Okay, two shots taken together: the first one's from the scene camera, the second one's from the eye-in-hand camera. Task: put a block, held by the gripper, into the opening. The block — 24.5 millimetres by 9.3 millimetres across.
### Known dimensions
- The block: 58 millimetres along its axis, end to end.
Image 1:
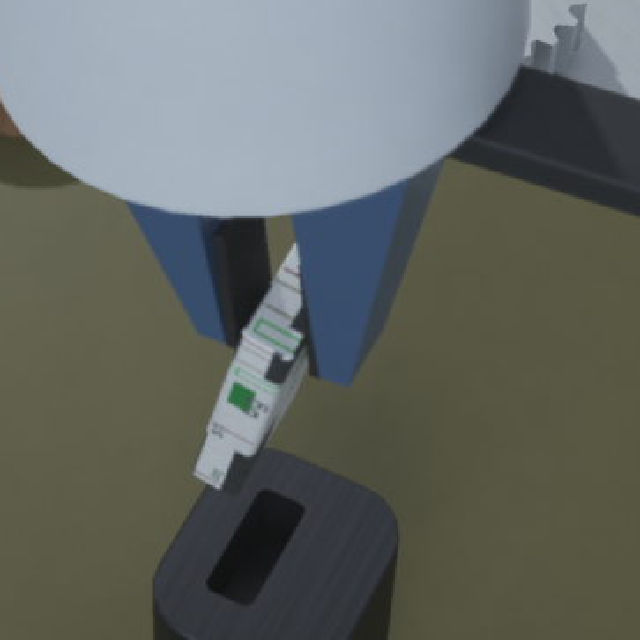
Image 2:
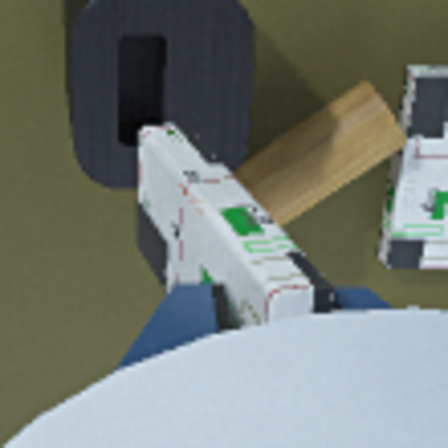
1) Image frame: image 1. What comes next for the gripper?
Swing the block's rear end 9° to the left and 8° away from the viewer, pivoting on its tip. Shift the block 0.3 cm to the right and 0.3 cm away from the viewer. Then guide it straight in.
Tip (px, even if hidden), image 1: (243, 433)
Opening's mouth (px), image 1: (256, 546)
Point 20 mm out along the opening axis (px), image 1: (257, 494)
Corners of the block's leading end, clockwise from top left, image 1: (253, 372), (293, 394), (233, 495), (193, 472)
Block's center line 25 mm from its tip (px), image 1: (266, 375)
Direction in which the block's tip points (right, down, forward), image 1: [-0.15, 0.50, 0.85]
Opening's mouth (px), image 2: (141, 91)
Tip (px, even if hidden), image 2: (161, 186)
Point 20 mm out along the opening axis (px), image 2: (152, 120)
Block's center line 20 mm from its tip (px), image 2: (199, 237)
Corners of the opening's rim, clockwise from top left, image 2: (118, 34), (166, 33), (163, 145), (117, 146)
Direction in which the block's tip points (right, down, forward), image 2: [-0.31, -0.47, 0.83]
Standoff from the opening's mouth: 4.6 cm
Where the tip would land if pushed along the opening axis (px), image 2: (135, 108)
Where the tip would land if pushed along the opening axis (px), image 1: (241, 559)
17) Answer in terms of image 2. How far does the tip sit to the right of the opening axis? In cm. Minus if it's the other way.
-0.2
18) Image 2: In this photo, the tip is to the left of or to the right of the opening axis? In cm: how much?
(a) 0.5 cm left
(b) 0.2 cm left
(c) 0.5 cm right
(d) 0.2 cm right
b
